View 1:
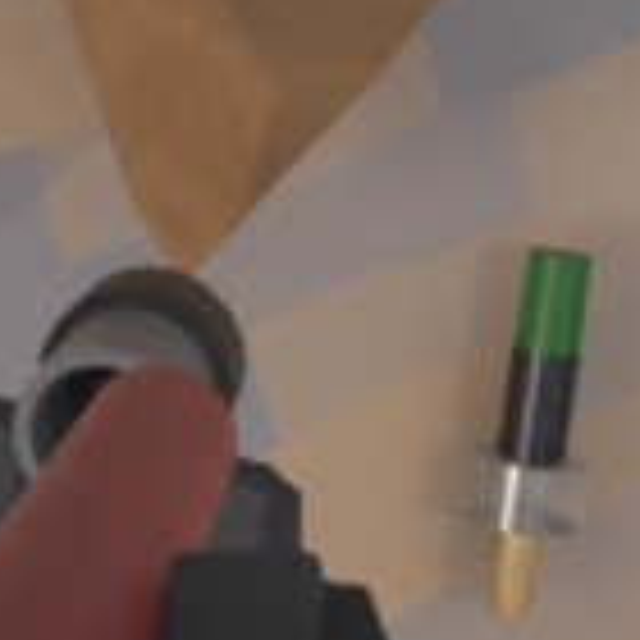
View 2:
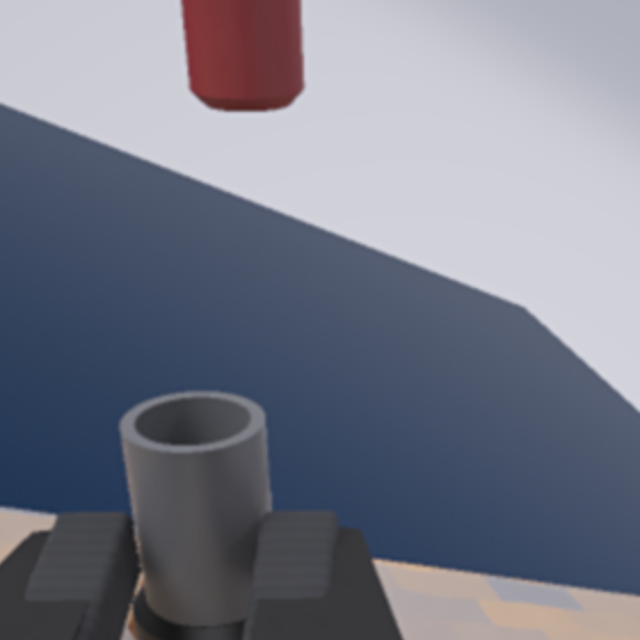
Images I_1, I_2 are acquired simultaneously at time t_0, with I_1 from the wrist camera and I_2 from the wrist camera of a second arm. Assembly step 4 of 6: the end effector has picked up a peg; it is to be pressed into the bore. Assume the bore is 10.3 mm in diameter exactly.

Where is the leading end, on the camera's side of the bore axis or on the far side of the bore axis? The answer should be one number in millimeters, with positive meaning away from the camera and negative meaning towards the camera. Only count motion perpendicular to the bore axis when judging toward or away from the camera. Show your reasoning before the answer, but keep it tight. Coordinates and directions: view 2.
View 2: leading end at [248, 104], bore at [193, 420]
View 1: leading end at [163, 436], bore at [101, 436]
Let g be the gap along the axis, d the offset away from view 2's camera, and s the offset to the right in view 2
s ≈ 7.0 mm
In view 2 it looks 24.8 mm out along the axis: 0.91 g + 0.41 d - 0.02 s = 24.8
In view 1 it looks -2.1 mm out along the axis: 0.26 g - 0.84 d - 0.48 s = -2.1
Solving: g = 24.6 mm, d = 6.1 mm
Answer: 6.1
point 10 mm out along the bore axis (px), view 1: [80, 467]
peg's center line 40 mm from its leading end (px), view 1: [57, 630]
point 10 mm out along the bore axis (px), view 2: [180, 309]
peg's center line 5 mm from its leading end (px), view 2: [243, 35]
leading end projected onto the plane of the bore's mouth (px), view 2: [267, 388]
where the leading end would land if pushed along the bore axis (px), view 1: [203, 363]
